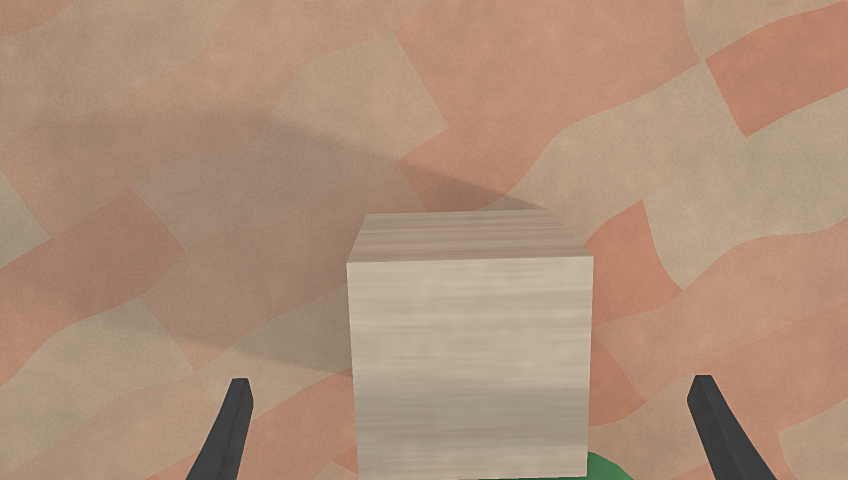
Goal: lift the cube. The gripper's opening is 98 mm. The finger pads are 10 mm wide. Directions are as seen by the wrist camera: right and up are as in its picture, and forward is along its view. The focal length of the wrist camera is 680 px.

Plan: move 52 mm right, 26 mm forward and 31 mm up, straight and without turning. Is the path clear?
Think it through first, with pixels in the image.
Path of the gripper's tip: (470, 388) to (661, 247)
Height above the table: 43 mm to 10 mm
After 30 mm, a finger hits the cube at (359, 309).
Answer: No.
